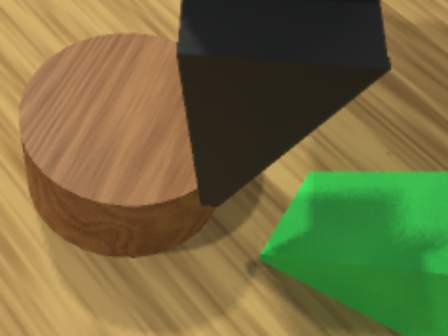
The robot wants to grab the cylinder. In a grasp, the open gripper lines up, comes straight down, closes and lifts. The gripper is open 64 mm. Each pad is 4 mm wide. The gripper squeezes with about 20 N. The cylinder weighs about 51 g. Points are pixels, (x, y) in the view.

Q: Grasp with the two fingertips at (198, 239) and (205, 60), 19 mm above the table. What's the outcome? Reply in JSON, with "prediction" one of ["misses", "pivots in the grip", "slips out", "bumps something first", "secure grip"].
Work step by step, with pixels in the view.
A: Way in: clear.
The fingers overlap it by 10 mm from their tips.
They meet a corner or a slope.
That's too steep for friction to hold.
Answer: {"prediction": "slips out"}
